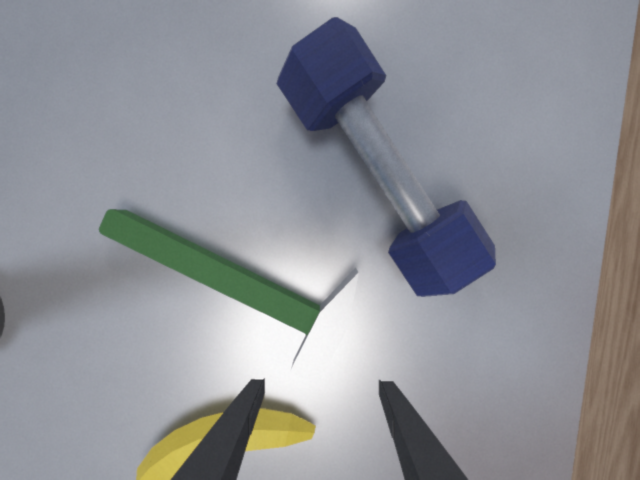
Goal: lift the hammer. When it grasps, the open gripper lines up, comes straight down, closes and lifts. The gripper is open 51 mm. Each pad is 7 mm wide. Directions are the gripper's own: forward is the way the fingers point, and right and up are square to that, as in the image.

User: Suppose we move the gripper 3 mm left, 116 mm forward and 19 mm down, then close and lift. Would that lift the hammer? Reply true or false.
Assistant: true

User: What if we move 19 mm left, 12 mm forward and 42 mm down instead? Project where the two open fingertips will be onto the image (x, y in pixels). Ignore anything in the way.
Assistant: (232, 452) and (334, 454)

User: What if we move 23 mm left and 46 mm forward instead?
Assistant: (239, 344) and (325, 345)

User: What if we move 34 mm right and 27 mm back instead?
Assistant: (344, 423) and (482, 425)

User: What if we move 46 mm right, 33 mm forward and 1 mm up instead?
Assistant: (359, 352) and (452, 354)
